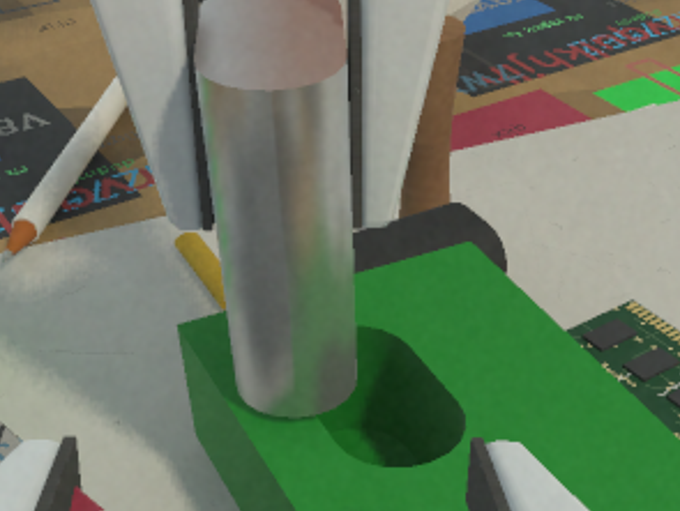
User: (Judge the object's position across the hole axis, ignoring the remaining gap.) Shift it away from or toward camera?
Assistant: Toward
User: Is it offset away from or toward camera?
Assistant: Away
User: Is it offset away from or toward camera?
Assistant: Away
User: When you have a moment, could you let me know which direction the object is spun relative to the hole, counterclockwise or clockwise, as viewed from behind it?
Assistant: Clockwise
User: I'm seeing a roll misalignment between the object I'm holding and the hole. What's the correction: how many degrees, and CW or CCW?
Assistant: 23° CCW
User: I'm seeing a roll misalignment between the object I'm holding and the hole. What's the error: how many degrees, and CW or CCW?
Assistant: 23° CW
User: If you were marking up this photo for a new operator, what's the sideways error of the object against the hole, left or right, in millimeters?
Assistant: Left, 14.4 mm
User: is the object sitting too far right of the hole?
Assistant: no
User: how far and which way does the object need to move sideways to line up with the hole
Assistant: 14.4 mm right
